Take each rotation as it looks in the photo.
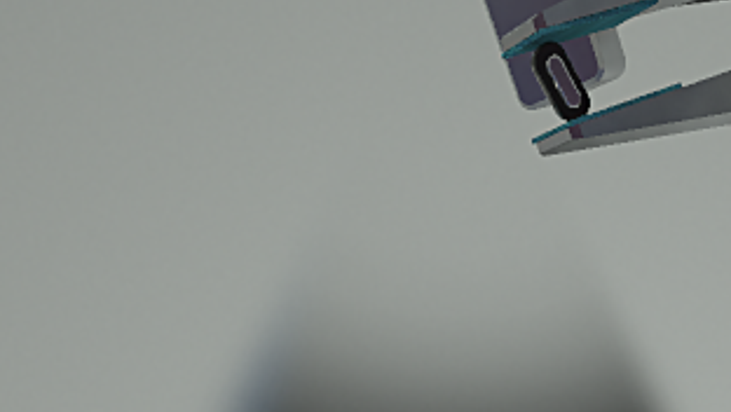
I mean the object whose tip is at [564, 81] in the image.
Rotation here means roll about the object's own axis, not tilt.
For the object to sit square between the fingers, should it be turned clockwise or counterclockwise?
Clockwise

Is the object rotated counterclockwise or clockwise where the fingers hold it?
Counterclockwise

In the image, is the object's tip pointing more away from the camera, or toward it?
Toward
